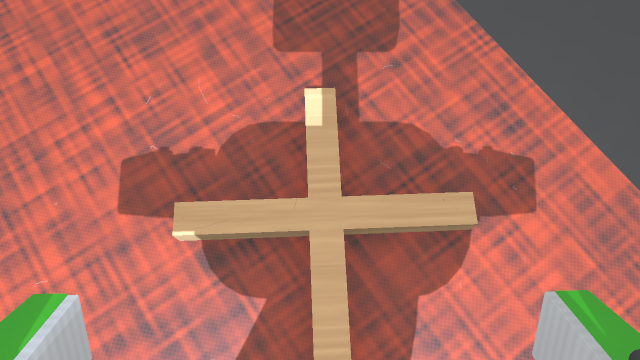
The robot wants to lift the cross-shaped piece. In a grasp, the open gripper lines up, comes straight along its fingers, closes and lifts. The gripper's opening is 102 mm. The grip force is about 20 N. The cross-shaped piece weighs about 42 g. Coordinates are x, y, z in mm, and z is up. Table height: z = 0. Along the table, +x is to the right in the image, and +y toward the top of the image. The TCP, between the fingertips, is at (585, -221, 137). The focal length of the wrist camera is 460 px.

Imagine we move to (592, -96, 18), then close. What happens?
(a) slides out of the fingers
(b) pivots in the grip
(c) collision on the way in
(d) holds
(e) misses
d

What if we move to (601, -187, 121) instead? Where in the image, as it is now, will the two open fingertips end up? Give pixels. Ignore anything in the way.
(191, 201) and (550, 200)

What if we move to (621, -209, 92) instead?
(267, 292) and (576, 290)
